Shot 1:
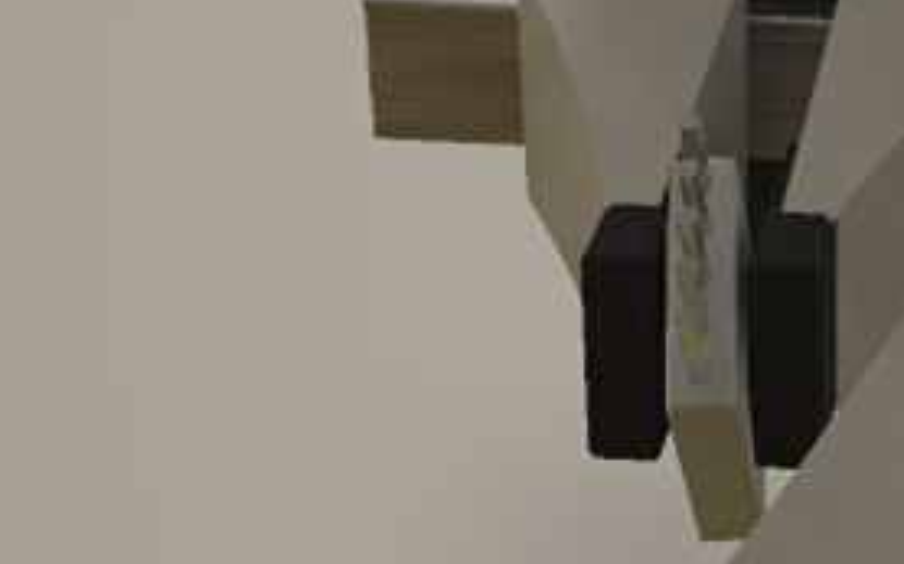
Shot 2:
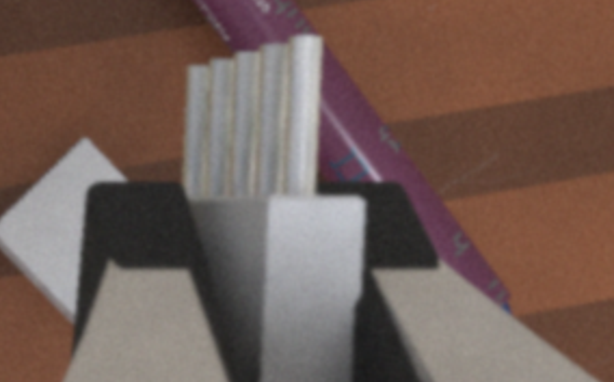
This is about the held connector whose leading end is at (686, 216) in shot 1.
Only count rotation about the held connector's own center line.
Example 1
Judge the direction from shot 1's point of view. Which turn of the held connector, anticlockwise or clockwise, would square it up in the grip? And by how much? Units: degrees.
7 degrees clockwise
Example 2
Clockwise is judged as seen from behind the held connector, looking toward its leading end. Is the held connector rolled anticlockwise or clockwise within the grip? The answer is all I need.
clockwise
